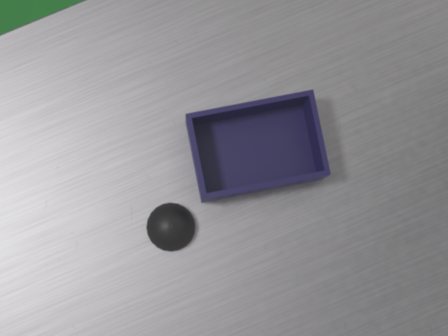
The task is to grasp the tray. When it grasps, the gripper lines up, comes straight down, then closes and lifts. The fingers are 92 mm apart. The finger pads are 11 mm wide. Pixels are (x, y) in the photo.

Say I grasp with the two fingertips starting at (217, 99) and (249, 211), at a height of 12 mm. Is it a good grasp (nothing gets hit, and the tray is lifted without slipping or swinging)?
Yes.
